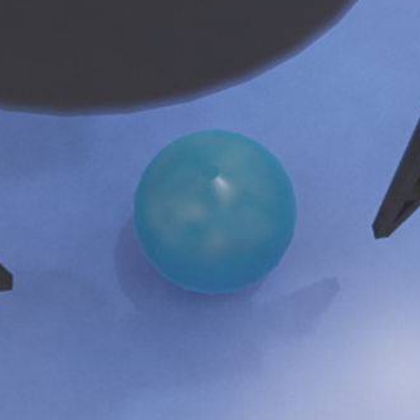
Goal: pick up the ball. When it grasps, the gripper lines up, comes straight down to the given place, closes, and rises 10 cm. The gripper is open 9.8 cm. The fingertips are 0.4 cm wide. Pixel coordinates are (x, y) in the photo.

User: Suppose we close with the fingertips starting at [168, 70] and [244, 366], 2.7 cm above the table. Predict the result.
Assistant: It's held firmly, and lifts cleanly.
